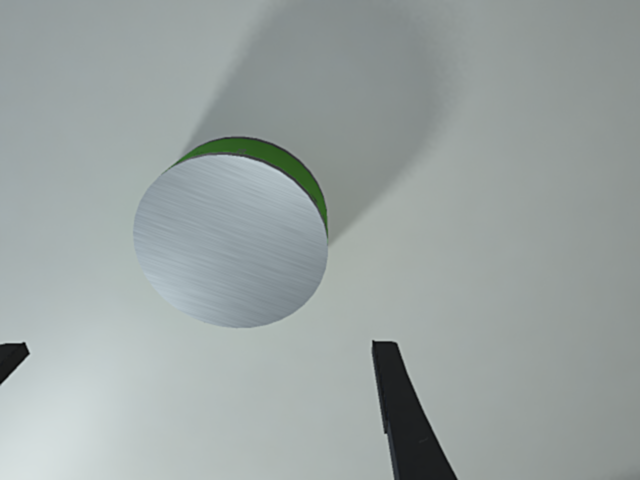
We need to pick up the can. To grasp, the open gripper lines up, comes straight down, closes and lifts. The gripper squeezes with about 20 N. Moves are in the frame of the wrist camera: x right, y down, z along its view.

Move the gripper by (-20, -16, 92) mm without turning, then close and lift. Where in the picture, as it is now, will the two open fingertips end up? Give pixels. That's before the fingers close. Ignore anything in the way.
(121, 265) and (308, 264)

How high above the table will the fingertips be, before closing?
17 mm

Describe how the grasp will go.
A finger hits the can on the way in.

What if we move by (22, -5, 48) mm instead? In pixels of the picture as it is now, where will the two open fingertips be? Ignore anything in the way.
(174, 301) and (412, 299)

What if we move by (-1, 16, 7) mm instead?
(42, 396) and (364, 395)
